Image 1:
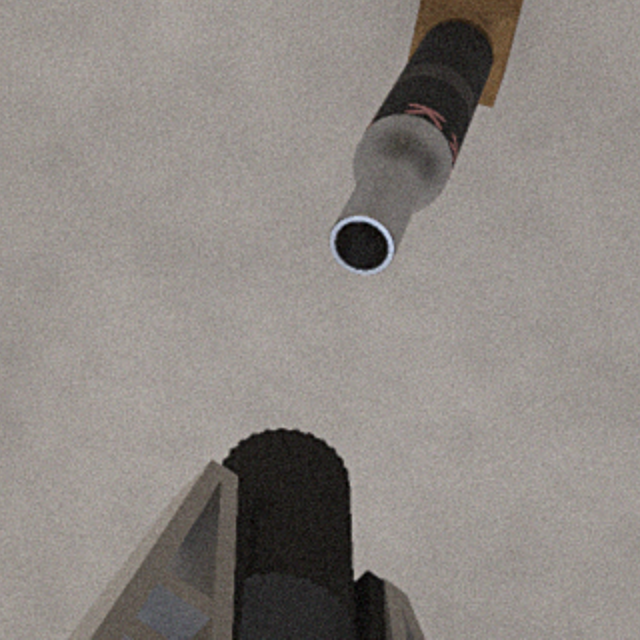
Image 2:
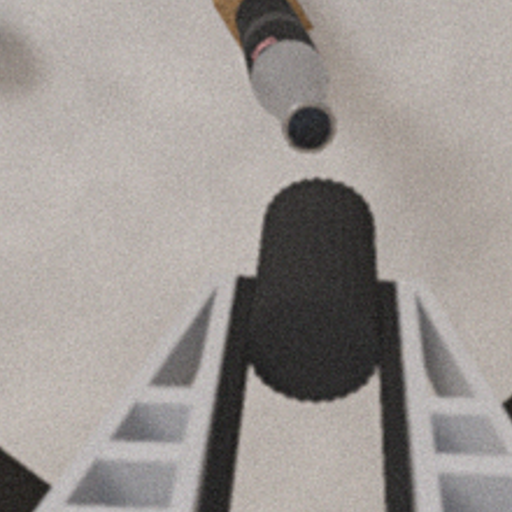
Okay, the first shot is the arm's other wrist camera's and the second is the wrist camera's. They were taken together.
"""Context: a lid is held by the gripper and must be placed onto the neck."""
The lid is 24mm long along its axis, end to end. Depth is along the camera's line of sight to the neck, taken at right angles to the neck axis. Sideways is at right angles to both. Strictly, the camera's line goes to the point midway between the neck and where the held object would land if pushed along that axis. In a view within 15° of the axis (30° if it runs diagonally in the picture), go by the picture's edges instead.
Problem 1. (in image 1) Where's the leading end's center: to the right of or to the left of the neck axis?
Right
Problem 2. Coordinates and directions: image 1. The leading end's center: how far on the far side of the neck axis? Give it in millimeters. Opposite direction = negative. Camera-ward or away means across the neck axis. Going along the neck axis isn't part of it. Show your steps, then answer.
Image 1: leading end at (283, 483), neck at (361, 245)
Image 2: leading end at (318, 225), neck at (309, 128)
Let g be the gap along the axis, d the offset away from image 1's camera, and s the offset to the right in image 1
s ≈ 4.3 mm
In image 1 it looks 30.2 mm out along the axis: 0.5 g + 0.86 d - 0.02 s = 30.2
In image 2 it looks 13.2 mm out along the axis: 0.35 g - 0.93 d - 0.04 s = 13.2
Solving: g = 51.8 mm, d = 5.1 mm
So: 5.1
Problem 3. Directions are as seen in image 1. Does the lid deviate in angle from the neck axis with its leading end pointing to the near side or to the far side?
Far side
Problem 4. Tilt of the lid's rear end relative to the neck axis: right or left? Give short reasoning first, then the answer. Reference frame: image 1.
Leading end at (283, 483)
20 mm back along its center line: (277, 605)
If it were straight, that would be at (229, 605)
The difference has a component of 42.8 px right
At about 9.6 px/mm, that's 42.8 / 9.6 = 4.5 mm
Its rear end leans asin(4.5 / 20) = 13° that way, so its leading end points left
So: Right
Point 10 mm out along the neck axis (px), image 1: (346, 275)
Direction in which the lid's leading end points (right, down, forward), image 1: [0.04, -0.35, 0.93]
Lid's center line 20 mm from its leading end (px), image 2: (314, 324)
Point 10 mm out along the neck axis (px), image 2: (317, 145)
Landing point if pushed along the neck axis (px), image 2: (281, 112)
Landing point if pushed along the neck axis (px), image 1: (373, 281)
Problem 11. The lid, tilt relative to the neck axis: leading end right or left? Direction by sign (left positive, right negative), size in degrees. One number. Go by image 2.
-13
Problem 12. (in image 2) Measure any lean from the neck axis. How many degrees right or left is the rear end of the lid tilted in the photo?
13° left.
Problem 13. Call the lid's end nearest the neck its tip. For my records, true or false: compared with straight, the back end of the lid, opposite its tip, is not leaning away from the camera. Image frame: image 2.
False
